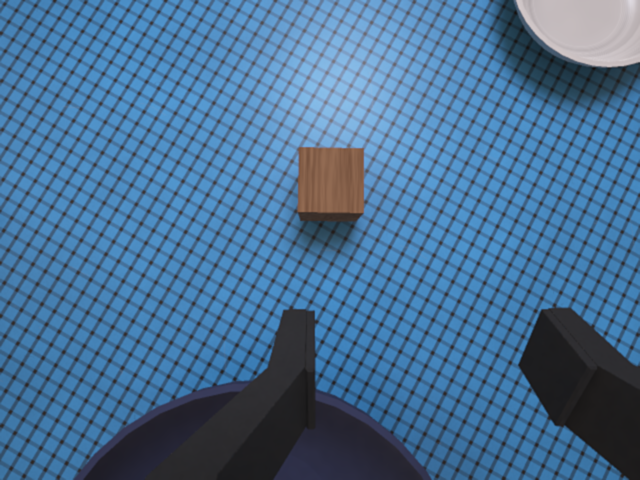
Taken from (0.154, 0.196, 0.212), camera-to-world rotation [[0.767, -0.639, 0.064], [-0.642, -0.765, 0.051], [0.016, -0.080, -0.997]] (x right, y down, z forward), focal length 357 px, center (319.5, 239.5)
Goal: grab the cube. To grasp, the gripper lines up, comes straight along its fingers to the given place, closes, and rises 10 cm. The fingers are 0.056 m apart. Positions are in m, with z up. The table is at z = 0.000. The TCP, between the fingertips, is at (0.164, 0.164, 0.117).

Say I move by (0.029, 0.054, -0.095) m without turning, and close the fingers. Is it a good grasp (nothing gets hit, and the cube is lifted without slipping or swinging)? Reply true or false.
true

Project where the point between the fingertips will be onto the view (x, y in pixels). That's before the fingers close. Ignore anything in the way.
(343, 191)
